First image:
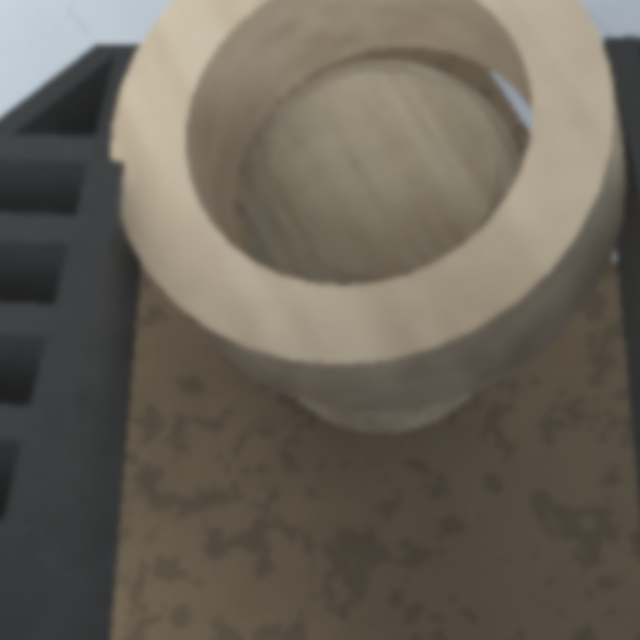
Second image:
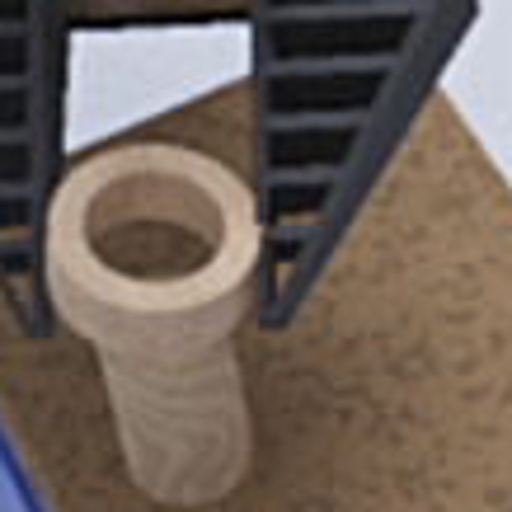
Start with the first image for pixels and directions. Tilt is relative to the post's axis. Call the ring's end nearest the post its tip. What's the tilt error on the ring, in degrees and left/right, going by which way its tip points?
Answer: 11° right
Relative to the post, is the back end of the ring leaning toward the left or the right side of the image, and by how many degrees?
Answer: Toward the left side, 11 degrees
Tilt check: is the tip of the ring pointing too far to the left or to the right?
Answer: right
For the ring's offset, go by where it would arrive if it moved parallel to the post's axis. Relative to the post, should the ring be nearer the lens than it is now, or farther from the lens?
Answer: Farther
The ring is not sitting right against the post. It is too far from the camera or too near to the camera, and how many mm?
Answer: Too near to the camera, by 3.7 mm.
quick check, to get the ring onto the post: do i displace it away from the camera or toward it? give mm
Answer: away from the camera, 3.7 mm
